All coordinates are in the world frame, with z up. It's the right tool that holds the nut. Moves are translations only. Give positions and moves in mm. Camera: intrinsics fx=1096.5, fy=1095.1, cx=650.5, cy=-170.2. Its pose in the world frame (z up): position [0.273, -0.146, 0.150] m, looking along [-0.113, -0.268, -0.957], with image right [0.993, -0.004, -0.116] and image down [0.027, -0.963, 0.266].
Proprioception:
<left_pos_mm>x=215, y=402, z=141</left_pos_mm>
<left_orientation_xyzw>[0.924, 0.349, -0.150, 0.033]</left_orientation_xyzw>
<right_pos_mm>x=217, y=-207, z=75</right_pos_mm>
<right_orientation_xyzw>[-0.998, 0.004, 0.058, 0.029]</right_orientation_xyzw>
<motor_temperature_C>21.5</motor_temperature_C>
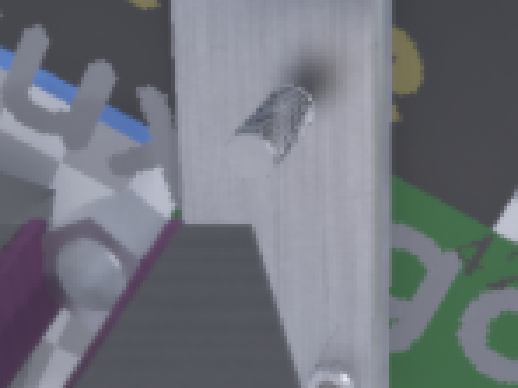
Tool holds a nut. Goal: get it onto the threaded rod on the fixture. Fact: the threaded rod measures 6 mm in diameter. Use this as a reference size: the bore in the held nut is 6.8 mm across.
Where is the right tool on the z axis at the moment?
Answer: 75
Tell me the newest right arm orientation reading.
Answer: [-0.998, 0.004, 0.058, 0.029]
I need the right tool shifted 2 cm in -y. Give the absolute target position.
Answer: x=217, y=-227, z=75
